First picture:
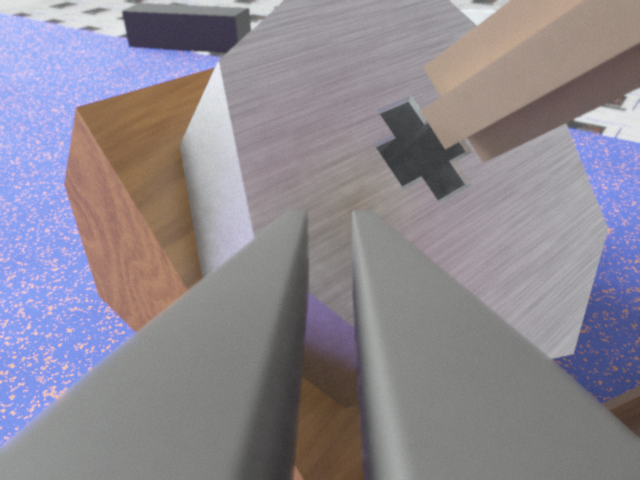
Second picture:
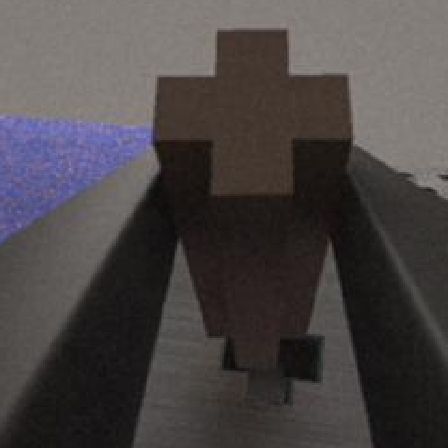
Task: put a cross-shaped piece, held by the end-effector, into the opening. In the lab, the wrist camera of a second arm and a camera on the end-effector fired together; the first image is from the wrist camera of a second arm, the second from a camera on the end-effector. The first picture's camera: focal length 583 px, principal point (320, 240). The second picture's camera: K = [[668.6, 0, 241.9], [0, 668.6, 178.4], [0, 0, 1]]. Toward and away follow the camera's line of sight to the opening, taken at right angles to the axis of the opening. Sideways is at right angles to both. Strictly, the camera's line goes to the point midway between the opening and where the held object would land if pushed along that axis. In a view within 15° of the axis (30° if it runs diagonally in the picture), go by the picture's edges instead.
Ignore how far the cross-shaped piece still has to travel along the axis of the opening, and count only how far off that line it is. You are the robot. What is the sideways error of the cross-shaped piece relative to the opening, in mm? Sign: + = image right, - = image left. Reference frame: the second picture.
-5.2 mm
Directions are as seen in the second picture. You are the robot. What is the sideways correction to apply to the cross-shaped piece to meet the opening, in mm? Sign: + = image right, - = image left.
+5.2 mm
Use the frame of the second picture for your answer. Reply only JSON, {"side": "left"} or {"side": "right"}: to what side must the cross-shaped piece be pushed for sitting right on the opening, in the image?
{"side": "right"}
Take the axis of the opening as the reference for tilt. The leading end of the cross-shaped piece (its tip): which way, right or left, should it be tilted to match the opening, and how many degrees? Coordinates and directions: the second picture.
Left, 2°
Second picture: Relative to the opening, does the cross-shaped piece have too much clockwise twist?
No.
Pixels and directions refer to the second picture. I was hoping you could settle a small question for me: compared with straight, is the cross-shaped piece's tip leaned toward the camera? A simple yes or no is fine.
No
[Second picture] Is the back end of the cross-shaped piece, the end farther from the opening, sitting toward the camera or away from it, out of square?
Toward the camera
